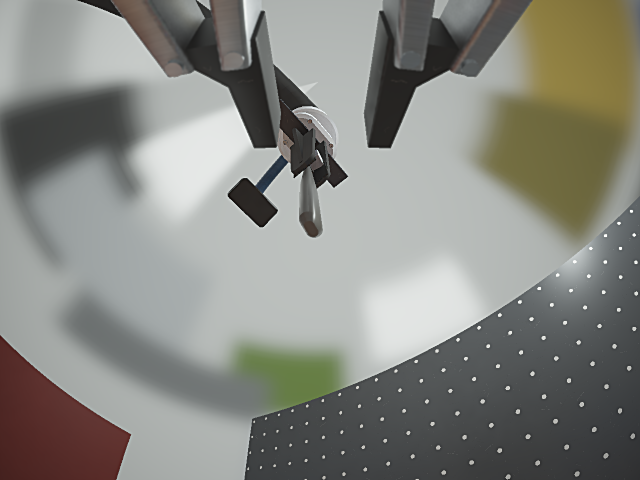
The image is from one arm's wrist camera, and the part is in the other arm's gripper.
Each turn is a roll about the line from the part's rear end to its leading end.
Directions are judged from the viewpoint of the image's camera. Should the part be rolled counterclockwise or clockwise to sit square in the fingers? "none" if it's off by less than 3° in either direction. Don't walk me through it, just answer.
Counterclockwise
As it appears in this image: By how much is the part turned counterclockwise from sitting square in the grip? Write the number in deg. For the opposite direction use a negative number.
-13
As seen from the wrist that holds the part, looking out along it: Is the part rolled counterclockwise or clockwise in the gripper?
Counterclockwise
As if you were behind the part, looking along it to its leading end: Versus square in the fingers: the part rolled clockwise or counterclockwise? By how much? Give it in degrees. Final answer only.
Counterclockwise, 13°
